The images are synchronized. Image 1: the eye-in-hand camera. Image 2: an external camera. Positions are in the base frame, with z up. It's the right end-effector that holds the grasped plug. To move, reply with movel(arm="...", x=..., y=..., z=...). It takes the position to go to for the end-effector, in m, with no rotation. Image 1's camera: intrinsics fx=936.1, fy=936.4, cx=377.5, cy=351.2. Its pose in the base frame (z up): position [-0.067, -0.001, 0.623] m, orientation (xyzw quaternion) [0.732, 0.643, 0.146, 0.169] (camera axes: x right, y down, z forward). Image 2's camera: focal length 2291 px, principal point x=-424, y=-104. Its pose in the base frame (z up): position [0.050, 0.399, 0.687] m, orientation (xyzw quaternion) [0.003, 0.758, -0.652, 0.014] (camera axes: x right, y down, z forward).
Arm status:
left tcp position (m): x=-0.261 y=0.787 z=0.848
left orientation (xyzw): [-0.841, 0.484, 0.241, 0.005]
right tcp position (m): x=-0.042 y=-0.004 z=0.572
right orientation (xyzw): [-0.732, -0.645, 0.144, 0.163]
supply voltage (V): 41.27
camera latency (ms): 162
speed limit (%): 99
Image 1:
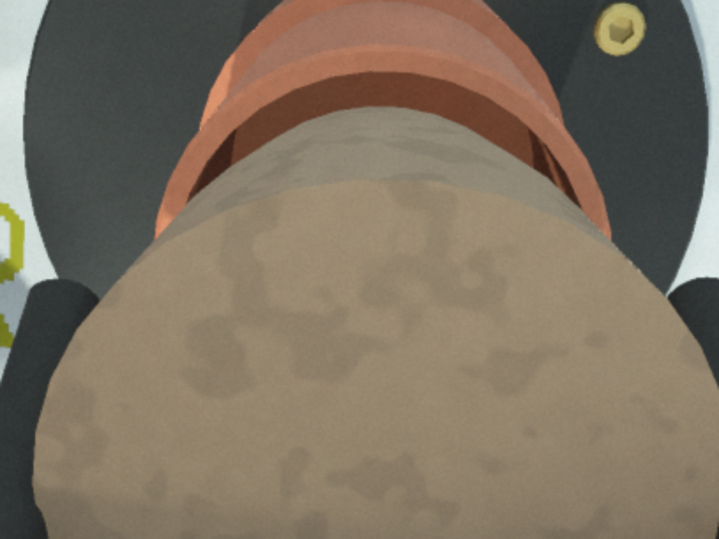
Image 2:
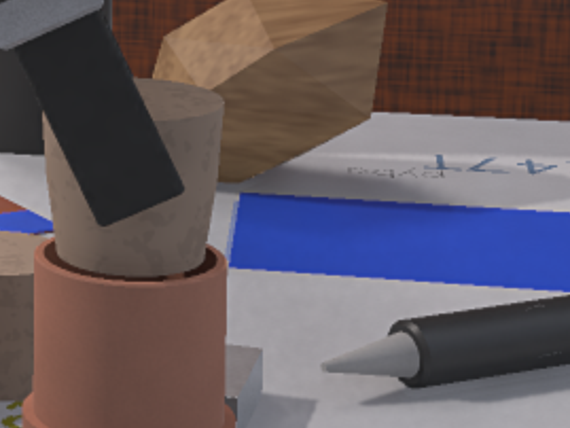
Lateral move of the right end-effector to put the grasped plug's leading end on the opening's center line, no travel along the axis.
movel(arm="right", x=-0.042, y=-0.004, z=0.572)
